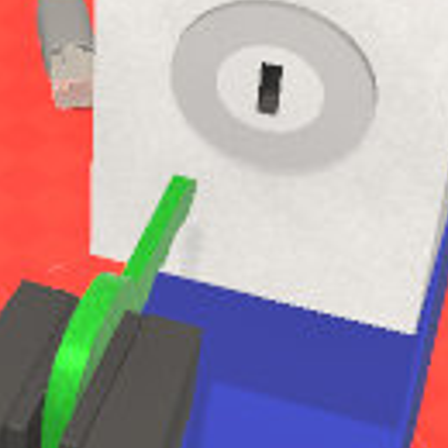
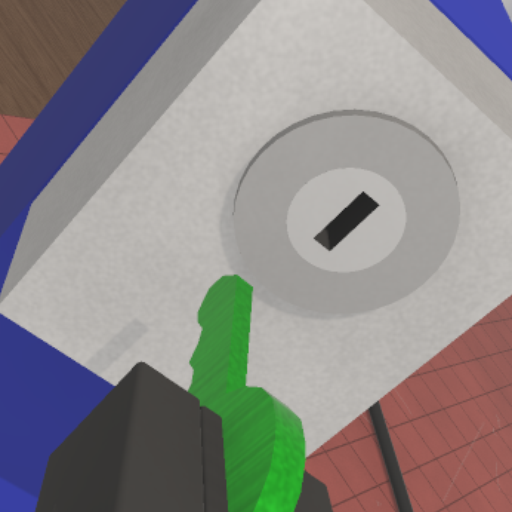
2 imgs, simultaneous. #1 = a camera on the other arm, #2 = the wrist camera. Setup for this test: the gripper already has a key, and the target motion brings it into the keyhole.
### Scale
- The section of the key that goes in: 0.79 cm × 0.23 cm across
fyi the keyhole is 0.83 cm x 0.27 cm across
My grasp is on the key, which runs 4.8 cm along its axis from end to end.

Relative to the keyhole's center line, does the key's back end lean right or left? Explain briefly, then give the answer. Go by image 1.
Leading end at (187, 184)
30 mm back along its center line: (109, 338)
If it were straight, that would be at (117, 341)
The difference has a component of 8.7 px left
At about 8.38 px/mm, that's 8.7 / 8.38 = 1.0 mm
Its back end leans asin(1.0 / 30) = 2° that way, so its leading end points right
Final answer: left

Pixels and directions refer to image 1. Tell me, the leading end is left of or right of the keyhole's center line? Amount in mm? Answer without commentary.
left, 4.8 mm

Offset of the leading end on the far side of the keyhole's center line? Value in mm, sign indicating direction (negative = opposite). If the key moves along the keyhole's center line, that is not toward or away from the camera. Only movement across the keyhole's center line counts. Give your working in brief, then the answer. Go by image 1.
Image 1: leading end at (187, 184), keyhole at (269, 89)
Image 2: leading end at (223, 288), keyhole at (346, 221)
Let g be the gap along the axis, d the offset away from image 1's camera, and s the offset to the right in image 1
s ≈ -4.8 mm
In image 1 it looks 15.6 mm out along the axis: 0.64 g + 0.77 d + 0.01 s = 15.6
In image 2 it looks -14.7 mm across the axis (right is positive): -0.89 d + 0.45 s = -14.7
Solving: g = 7.5 mm, d = 14.1 mm
Final answer: 14.1

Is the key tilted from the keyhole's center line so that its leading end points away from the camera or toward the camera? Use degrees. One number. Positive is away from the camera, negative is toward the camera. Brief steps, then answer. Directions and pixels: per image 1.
Leading end at (187, 184)
30 mm back along its center line: (109, 338)
If it were straight, that would be at (117, 341)
The difference has a component of 1.3 px away from the camera
At about 5.34 px/mm, that's 1.3 / 5.34 = 0.2 mm
Its back end leans asin(0.2 / 30) = 0° that way
Final answer: 0

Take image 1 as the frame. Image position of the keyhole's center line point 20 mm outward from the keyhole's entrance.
(228, 187)

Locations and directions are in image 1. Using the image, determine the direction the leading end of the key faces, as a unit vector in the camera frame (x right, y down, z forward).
[0.46, -0.62, 0.64]

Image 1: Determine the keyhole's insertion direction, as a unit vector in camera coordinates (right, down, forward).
[0.42, -0.63, 0.65]

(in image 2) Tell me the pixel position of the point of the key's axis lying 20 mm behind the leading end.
(210, 398)

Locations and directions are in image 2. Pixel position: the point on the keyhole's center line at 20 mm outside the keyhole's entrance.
(356, 323)

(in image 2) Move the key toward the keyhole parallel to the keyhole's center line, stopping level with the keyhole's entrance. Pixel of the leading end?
(225, 252)

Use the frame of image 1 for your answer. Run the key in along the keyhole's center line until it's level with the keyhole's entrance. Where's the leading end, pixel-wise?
(203, 148)

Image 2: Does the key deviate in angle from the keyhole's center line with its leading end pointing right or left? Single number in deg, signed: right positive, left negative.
1
